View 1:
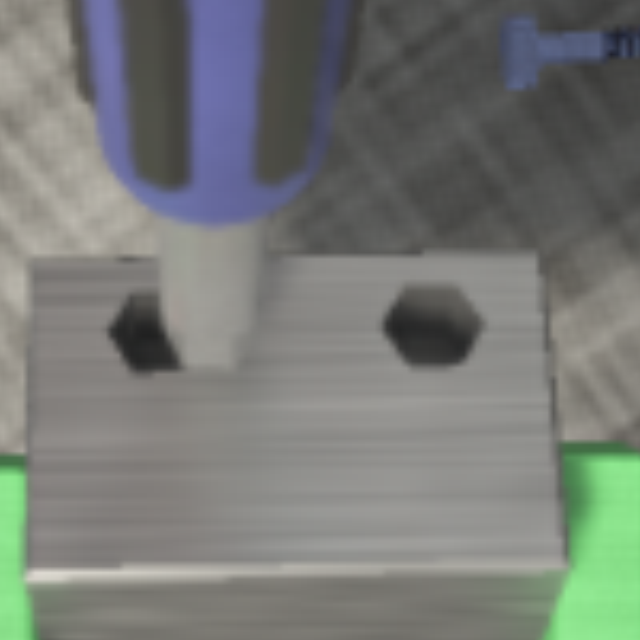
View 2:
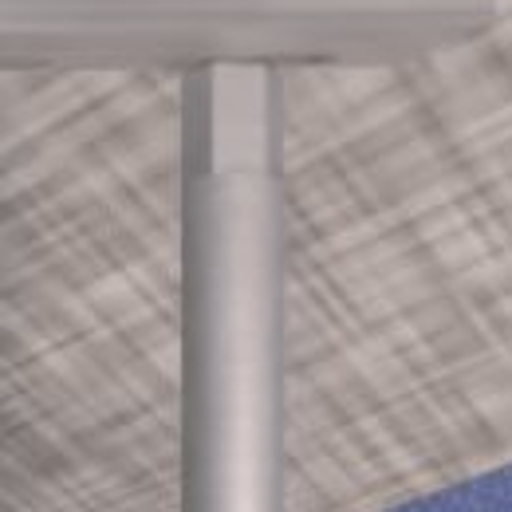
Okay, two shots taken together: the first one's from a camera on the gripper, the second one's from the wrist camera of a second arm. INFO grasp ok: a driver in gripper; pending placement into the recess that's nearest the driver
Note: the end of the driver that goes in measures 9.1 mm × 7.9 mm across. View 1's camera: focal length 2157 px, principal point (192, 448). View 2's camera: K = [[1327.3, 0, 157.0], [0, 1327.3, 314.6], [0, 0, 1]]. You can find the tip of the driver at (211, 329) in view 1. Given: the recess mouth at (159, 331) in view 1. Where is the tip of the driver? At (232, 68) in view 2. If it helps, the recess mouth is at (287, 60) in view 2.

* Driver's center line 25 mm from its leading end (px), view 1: (212, 230)
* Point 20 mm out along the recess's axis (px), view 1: (150, 225)
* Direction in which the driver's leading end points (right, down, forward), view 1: [0.01, 0.26, 0.96]
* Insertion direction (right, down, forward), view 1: [0.02, 0.39, 0.92]
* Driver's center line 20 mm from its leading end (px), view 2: (233, 296)
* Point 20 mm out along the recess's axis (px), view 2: (288, 287)
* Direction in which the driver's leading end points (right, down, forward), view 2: [0.00, -1.00, 0.04]
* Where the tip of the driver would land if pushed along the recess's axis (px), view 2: (232, 60)
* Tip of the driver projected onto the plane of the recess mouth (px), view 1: (211, 332)
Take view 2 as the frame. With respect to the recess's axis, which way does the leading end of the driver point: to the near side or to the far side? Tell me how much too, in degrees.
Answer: Far side, 7.7°
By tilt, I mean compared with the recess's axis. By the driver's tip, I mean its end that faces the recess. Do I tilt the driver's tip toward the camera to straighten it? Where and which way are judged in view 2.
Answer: Yes.
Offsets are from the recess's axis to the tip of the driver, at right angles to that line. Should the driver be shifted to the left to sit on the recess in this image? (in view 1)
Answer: Yes
